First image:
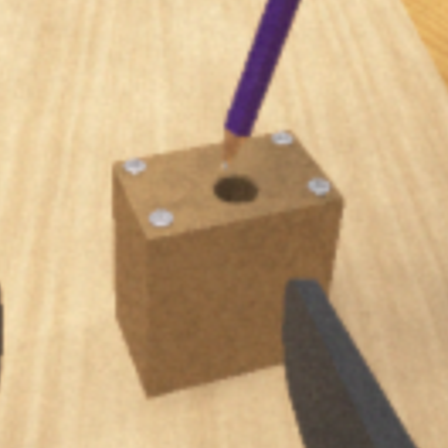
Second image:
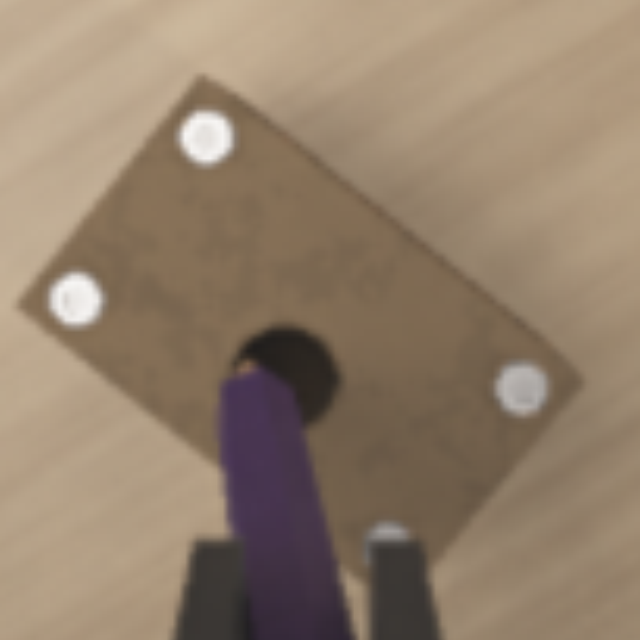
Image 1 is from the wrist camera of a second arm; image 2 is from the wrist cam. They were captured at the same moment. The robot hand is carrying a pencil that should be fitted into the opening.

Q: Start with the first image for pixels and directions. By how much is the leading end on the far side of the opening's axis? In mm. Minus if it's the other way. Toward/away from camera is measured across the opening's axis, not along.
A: -2.2

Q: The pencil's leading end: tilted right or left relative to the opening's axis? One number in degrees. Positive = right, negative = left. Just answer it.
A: -13

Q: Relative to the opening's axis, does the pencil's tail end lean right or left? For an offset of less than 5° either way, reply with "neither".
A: Right

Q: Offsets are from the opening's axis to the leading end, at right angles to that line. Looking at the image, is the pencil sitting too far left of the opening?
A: Yes

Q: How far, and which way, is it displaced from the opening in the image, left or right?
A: 4.0 mm left
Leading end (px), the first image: (222, 169)
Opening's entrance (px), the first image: (235, 188)
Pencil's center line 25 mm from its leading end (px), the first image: (249, 95)
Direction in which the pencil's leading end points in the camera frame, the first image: [-0.23, 0.81, 0.54]
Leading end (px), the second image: (246, 365)
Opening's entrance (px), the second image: (284, 379)
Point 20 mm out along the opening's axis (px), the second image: (274, 401)
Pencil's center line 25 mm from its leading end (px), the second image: (260, 439)
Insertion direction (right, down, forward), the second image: [0.04, -0.02, 1.00]
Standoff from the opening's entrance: 7.8 mm
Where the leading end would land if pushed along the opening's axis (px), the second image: (251, 358)
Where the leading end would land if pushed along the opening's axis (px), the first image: (221, 192)
